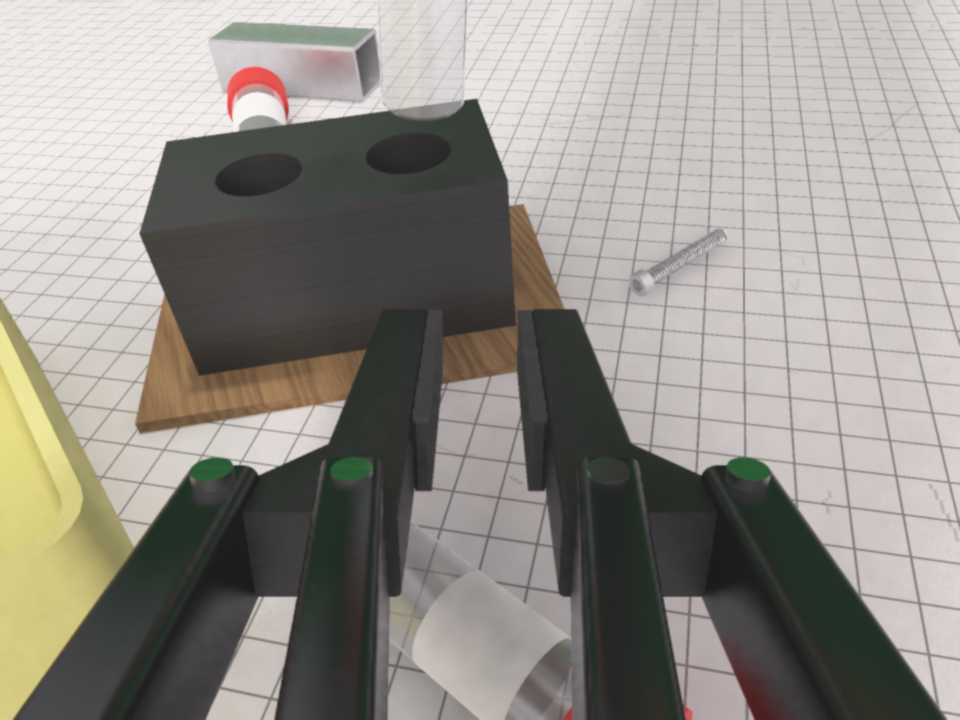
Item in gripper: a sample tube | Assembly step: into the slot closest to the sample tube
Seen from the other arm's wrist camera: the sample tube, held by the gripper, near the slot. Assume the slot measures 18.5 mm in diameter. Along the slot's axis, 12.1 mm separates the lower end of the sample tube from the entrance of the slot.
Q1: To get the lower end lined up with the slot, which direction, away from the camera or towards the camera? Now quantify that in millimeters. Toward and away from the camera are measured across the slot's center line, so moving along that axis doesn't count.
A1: 3.1 mm away
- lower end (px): (422, 102)
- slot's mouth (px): (408, 152)
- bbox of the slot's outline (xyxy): [365, 133, 450, 174]
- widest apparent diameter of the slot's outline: 85 px
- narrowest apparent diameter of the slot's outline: 40 px
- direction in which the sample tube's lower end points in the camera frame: [-0.05, 0.72, 0.69]
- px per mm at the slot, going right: 4.6
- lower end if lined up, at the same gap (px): (400, 99)
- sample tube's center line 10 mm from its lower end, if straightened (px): (416, 53)
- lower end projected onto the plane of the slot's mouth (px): (429, 157)
